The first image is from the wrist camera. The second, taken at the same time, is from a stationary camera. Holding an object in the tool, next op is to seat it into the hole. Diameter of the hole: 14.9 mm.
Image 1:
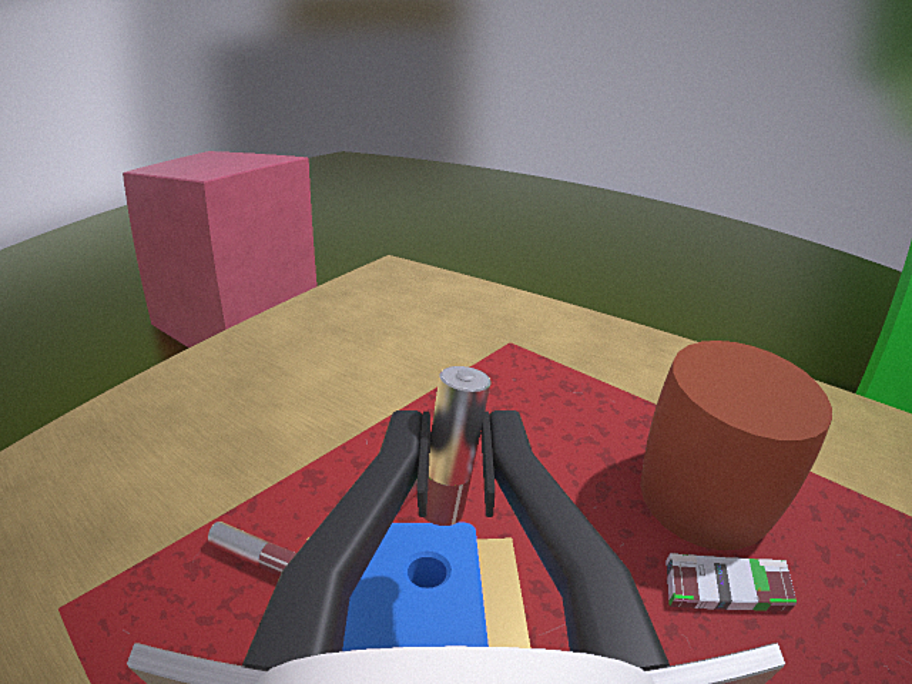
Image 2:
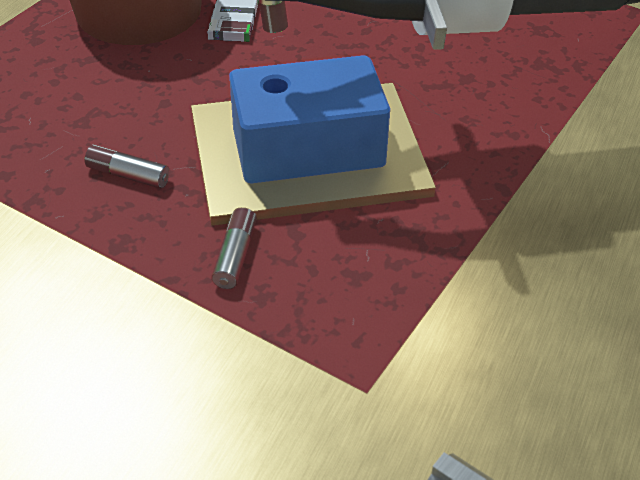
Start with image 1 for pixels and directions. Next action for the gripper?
Swing the object's top 7° to the left and 6° toward the viewer, pivoting on its tip. Move the object 4.9 mm to the left and 1.6 mm away from the viewer. Then push it straight in.
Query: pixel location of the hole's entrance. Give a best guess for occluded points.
(427, 569)
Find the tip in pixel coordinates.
(441, 511)
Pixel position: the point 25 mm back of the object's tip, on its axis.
(452, 450)
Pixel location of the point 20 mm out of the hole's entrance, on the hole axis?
(426, 537)
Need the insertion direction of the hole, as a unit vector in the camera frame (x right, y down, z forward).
[-0.03, 0.87, 0.49]
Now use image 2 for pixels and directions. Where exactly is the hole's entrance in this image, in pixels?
(275, 83)
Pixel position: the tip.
(275, 27)
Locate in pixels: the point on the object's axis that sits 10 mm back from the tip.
(273, 10)
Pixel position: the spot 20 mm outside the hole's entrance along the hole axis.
(274, 55)
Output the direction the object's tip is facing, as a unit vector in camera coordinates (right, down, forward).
[0.10, 0.76, 0.64]
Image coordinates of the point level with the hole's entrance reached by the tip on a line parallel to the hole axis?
(276, 78)
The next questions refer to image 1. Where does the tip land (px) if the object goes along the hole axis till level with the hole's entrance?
(440, 573)
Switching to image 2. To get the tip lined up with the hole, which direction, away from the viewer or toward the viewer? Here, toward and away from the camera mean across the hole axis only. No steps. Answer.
Toward
